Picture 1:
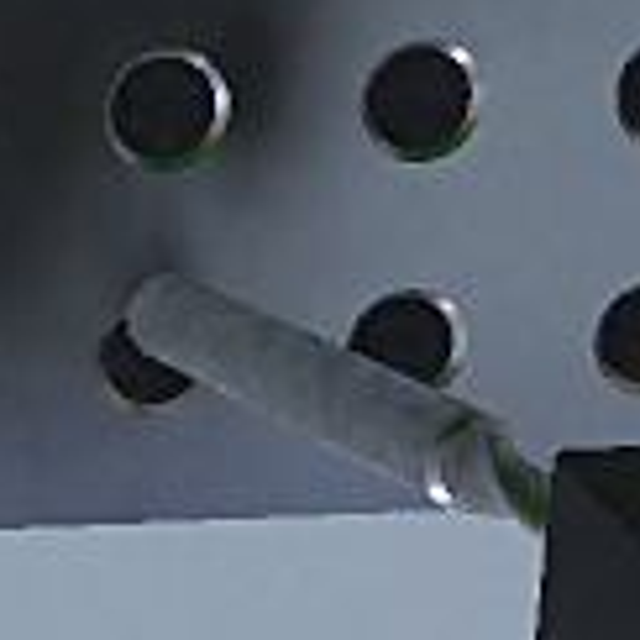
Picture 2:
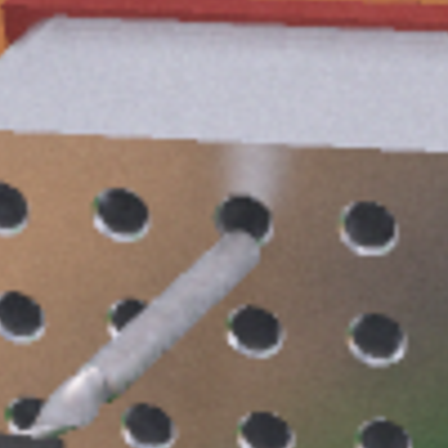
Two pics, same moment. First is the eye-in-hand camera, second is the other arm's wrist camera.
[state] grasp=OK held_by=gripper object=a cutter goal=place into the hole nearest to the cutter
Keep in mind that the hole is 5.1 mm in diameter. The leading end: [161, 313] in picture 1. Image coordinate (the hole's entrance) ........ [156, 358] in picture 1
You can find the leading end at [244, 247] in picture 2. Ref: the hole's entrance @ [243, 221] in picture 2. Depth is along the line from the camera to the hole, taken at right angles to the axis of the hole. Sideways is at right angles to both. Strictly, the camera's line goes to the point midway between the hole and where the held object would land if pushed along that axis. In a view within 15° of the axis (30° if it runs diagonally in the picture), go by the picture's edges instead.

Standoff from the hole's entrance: 1 mm
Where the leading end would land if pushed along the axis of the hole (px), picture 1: [158, 309]

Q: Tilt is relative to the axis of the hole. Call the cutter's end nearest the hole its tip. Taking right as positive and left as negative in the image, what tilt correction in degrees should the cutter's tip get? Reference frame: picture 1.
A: 14°

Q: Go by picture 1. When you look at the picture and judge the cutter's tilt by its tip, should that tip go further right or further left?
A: The tip should go further right.
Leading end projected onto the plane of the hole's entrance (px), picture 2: [245, 244]
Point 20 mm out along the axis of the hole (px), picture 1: [274, 499]
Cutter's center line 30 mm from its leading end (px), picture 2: [69, 409]
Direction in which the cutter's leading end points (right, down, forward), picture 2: [0.39, -0.45, 0.80]

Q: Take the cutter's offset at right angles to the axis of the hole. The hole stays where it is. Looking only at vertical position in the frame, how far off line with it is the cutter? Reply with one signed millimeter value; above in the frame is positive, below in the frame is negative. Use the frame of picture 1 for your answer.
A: +3 mm

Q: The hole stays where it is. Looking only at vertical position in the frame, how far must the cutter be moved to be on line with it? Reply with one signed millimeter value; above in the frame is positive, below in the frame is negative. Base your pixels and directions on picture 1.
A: -3 mm
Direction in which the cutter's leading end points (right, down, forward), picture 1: [-0.29, -0.25, 0.92]
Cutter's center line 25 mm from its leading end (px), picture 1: [460, 456]

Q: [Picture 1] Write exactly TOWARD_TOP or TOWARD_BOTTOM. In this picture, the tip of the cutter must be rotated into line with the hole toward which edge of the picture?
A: TOWARD_TOP

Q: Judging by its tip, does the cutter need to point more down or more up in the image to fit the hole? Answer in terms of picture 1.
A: up

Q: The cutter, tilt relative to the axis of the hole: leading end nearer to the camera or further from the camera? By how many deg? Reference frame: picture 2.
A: Nearer, 9°

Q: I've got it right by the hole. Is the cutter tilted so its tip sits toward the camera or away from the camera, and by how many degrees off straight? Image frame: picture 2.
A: Tip toward the camera, 9°
